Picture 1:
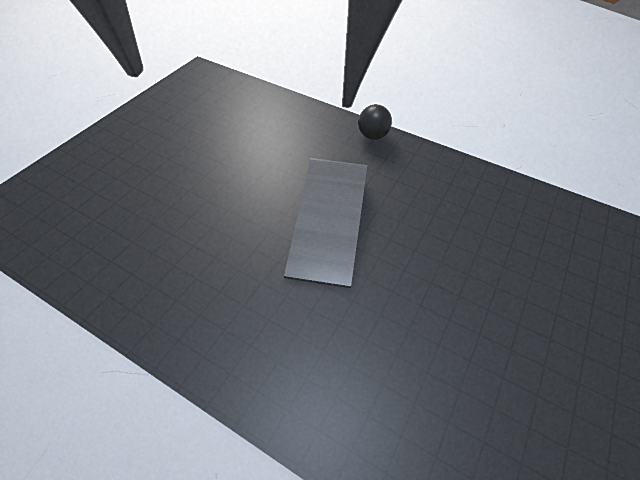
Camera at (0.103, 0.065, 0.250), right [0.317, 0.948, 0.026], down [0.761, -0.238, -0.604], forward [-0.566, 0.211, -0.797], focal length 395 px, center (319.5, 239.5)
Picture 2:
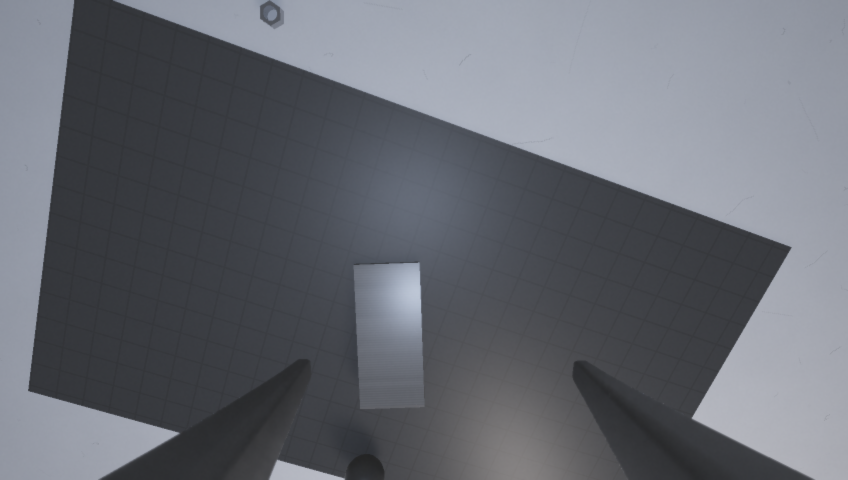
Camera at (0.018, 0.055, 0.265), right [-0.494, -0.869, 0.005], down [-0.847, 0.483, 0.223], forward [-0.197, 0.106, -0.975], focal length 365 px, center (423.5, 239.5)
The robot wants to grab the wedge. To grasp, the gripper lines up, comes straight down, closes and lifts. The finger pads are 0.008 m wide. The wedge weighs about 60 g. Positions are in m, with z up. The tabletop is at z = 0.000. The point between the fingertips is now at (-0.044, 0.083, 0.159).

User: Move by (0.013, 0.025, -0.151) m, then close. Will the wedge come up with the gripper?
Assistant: No.

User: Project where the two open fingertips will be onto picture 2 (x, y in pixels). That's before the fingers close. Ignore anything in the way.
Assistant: (334, 251) and (450, 252)

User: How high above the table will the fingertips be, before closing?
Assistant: 0.008 m

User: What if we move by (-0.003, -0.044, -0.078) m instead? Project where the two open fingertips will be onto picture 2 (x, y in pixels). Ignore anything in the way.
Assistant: (429, 249) and (591, 250)

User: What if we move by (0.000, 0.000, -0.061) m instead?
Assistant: (348, 297) and (522, 298)
